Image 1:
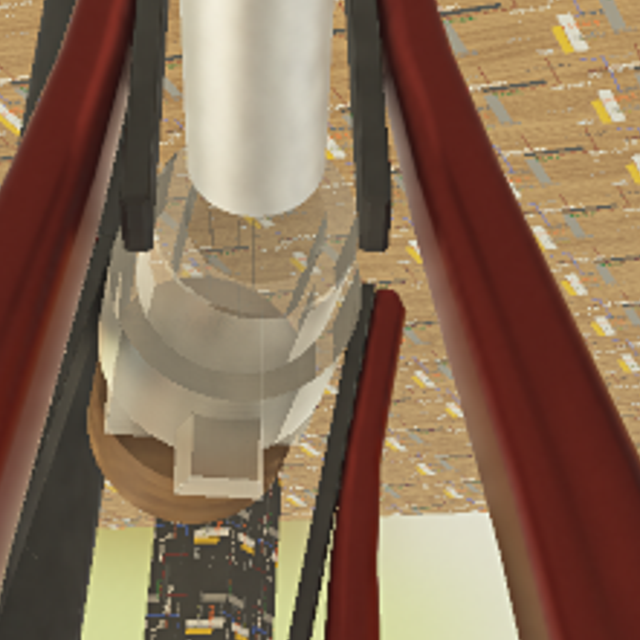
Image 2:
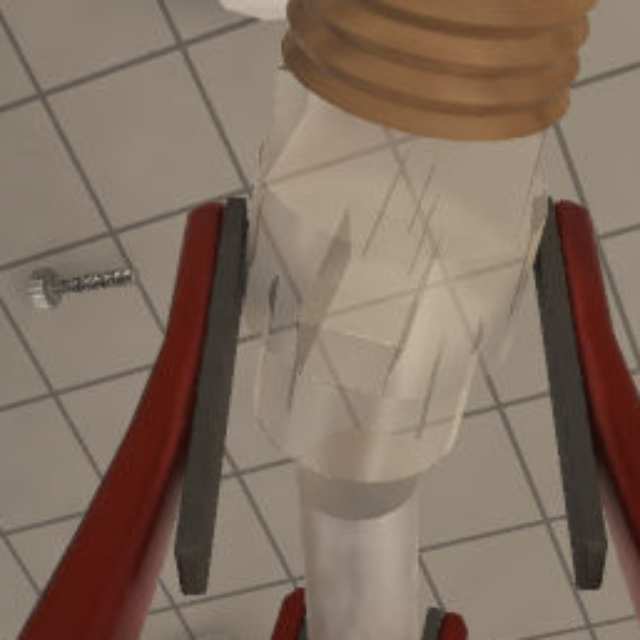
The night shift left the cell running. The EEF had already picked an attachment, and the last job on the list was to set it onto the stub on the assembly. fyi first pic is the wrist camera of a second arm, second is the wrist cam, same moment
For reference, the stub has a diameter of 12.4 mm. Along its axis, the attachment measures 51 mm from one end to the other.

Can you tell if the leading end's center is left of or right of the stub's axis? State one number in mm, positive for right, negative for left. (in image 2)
0.0

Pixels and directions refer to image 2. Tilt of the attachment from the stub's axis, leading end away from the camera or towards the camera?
towards

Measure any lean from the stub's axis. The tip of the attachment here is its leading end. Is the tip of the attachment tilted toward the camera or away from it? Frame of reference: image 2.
toward

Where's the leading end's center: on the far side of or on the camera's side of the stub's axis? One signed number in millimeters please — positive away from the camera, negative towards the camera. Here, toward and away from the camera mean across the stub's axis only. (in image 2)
0.0

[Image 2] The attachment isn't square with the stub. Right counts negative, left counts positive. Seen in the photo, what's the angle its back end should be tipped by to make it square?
10°
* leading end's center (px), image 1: (256, 216)
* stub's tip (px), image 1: (256, 159)
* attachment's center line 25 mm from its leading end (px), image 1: (219, 330)
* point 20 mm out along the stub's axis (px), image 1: (255, 285)
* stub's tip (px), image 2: (357, 473)
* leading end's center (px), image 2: (356, 411)
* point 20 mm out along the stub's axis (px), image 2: (353, 323)
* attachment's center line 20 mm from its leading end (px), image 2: (391, 239)
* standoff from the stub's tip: 8.7 mm
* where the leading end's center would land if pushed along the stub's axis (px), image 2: (357, 472)
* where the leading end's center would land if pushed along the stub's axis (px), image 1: (256, 158)

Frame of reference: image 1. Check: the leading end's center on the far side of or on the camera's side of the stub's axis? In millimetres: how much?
0.0 mm
